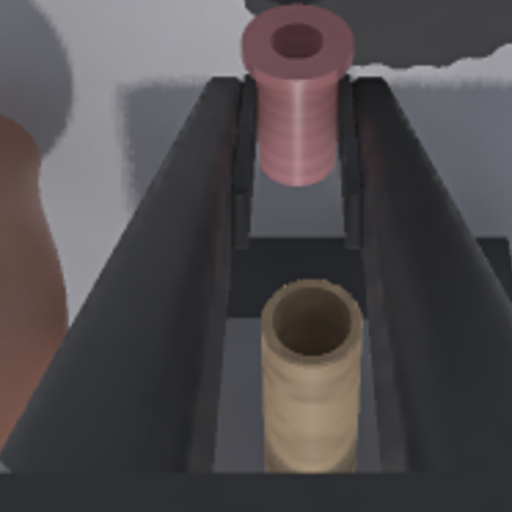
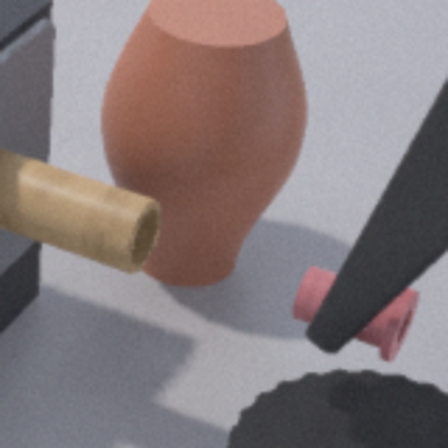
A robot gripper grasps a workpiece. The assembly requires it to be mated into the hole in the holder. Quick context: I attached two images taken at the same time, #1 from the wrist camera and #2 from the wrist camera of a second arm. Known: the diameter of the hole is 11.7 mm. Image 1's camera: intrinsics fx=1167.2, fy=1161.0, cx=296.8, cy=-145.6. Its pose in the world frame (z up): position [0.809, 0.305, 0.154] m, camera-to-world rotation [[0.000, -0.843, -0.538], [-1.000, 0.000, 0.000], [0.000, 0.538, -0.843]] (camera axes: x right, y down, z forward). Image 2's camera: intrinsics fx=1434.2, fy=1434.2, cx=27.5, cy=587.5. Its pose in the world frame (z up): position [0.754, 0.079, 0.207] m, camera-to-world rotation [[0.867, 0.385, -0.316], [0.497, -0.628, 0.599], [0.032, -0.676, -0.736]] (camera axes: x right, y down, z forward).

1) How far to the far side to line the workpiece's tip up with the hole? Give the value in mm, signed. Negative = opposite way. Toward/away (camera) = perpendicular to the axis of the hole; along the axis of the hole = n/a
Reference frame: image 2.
-3

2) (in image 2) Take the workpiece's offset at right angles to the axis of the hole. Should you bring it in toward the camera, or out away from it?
In toward the camera
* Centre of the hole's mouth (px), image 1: (311, 320)
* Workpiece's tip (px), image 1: (297, 155)
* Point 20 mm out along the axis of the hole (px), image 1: (312, 229)
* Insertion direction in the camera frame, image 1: [0.00, 0.84, 0.54]
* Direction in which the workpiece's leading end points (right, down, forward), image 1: [0.00, 0.84, 0.54]
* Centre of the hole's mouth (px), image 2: (145, 238)
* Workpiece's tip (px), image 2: (303, 292)
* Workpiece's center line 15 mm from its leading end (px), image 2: (377, 317)
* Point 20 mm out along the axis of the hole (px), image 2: (238, 270)
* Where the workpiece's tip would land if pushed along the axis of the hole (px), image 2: (149, 239)
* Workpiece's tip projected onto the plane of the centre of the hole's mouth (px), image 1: (297, 311)
